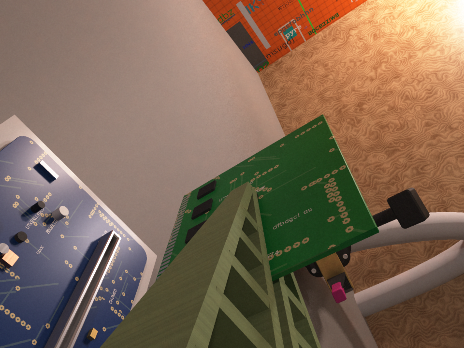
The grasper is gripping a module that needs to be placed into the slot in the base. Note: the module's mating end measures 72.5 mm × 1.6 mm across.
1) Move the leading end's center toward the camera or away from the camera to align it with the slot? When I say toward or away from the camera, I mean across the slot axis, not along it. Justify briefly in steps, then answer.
Leading end at [167, 251], slot at [87, 297]
Gap along the axis ≈ 40.5 mm
Pushed straight in, it lands at [84, 295]
Its miss has a component of 1.7 px toward the camera
Scale that way ≈ 2.03 px/mm
Offset = 1.7 / 2.03 = 0.8 mm
Answer: away

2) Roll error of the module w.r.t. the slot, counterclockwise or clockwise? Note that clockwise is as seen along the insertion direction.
clockwise

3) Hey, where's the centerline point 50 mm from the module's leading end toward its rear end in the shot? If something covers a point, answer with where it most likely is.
[292, 183]

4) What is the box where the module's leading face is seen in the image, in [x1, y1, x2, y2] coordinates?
[137, 197, 185, 337]

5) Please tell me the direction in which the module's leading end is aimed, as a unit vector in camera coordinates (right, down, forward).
[-0.82, 0.48, 0.31]

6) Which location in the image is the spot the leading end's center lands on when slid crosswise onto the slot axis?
[169, 253]

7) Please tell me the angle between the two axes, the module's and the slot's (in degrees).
0°
